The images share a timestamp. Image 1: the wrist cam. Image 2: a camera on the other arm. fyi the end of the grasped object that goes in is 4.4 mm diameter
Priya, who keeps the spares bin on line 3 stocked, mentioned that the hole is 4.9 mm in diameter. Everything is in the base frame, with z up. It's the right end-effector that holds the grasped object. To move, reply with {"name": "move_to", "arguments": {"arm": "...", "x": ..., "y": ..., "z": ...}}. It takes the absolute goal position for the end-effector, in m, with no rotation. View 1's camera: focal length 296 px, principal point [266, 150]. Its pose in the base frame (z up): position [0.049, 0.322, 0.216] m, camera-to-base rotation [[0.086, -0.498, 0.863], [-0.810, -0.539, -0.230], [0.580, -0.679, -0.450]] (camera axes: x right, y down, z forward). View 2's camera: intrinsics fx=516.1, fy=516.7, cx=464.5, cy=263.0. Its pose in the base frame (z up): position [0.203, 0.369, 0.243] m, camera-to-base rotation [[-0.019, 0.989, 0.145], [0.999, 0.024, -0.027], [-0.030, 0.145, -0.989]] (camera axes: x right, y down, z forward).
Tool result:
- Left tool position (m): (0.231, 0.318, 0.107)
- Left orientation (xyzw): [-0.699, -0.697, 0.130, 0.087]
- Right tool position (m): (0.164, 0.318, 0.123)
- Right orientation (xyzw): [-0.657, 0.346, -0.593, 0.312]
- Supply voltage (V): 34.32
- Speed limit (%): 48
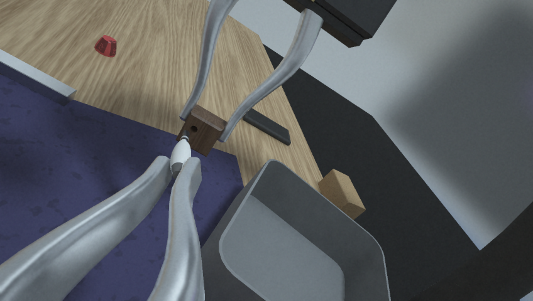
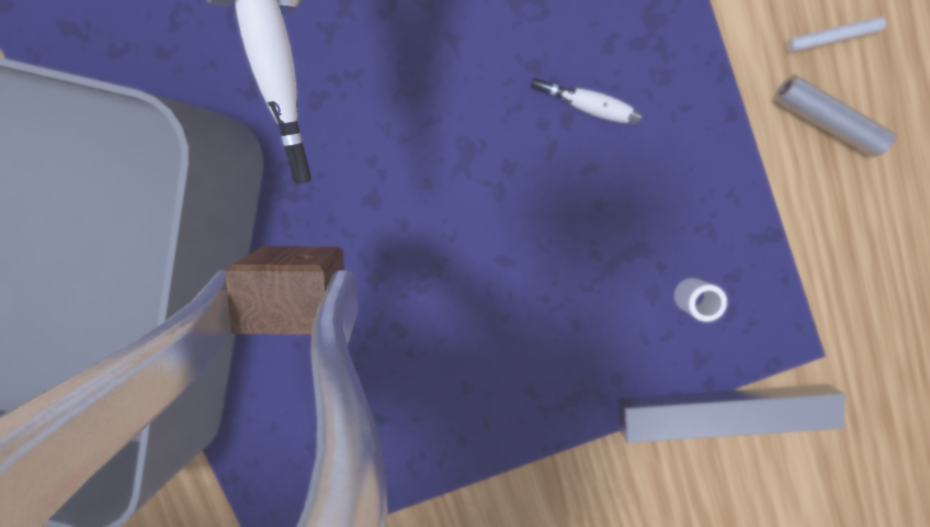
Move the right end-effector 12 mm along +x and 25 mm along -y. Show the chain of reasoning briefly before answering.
Now at (0.164, 0.318, 0.123)
Move by (0.012, -0.025, 0.000)
x: 0.164 + 0.012 = 0.176
y: 0.318 - 0.025 = 0.293
z: 0.123 + 0.000 = 0.123
Answer: {"name": "move_to", "arguments": {"arm": "right", "x": 0.176, "y": 0.293, "z": 0.123}}
